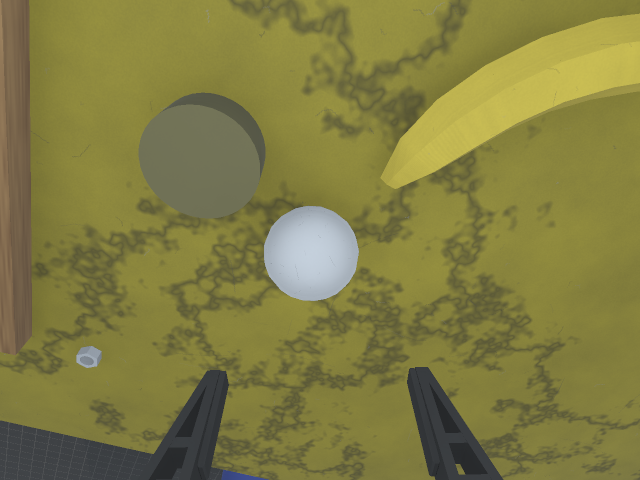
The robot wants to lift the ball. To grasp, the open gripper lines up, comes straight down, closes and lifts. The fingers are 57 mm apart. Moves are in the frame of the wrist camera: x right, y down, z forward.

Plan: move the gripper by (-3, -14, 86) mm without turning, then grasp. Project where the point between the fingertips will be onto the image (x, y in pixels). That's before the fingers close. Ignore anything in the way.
(312, 294)

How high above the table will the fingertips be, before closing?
24 mm

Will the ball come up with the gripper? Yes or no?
No
